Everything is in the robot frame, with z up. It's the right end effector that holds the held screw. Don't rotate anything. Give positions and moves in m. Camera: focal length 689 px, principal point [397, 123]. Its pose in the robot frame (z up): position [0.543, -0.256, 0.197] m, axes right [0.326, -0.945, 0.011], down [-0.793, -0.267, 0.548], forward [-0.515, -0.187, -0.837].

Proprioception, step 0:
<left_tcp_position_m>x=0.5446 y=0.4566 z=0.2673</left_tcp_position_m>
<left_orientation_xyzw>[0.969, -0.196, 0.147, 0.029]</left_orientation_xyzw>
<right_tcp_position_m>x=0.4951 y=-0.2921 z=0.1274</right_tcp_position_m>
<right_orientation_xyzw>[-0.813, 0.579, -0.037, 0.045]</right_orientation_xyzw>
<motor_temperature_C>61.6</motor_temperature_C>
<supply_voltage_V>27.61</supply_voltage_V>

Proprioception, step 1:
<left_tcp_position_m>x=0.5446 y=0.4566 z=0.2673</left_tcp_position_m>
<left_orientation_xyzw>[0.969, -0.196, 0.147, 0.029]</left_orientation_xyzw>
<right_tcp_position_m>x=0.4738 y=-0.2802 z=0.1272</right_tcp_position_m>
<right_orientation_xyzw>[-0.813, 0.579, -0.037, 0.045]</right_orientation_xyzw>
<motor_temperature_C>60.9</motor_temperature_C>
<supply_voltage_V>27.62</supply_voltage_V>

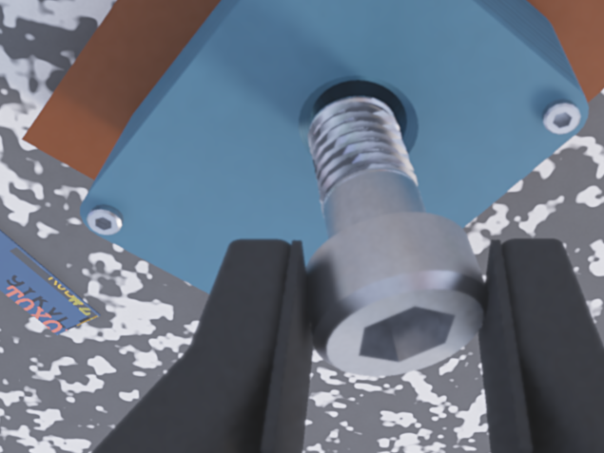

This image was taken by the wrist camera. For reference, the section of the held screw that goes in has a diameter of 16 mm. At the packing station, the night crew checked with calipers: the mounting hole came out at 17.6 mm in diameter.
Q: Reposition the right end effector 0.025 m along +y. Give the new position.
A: x=0.4738 y=-0.2552 z=0.1272
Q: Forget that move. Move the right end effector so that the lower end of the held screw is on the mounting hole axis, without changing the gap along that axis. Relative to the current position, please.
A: x=-0.0011 y=-0.0015 z=0.0000
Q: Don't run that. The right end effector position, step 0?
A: x=0.4951 y=-0.2921 z=0.1274
